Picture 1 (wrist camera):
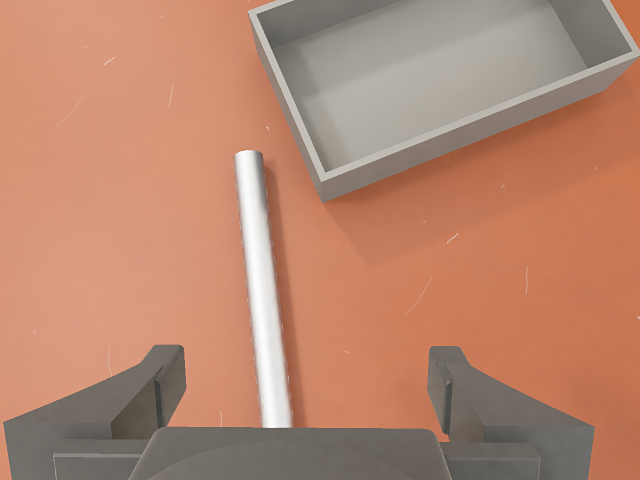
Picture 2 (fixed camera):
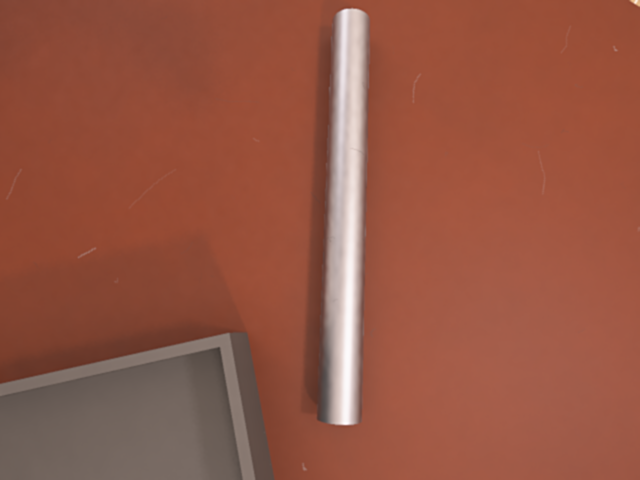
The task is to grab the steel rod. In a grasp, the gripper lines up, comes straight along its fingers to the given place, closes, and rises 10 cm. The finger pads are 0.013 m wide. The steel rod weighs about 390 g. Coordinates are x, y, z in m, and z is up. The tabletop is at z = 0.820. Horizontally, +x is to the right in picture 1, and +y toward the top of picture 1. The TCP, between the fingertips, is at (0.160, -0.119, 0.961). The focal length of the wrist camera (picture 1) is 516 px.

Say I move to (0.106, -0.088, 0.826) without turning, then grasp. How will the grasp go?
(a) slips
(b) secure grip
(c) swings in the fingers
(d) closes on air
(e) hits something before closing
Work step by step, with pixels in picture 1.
Open fingertips: (158, 305) and (289, 306)
Their height above the table: 0.006 m
Way in: clear.
The fingers overlap it by 0.016 m from their tips.
Width at the pads: 0.019 m
Once gripped, the pads press on it head-on.
Weight: about 390 g
Center of mass: (264, 305)
The pads can hold that.
Answer: b

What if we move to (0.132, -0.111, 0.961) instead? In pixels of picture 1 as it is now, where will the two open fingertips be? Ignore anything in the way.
(102, 342) and (341, 344)

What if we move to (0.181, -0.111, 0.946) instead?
(258, 344) and (478, 345)

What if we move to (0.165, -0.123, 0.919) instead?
(226, 375) and (421, 376)
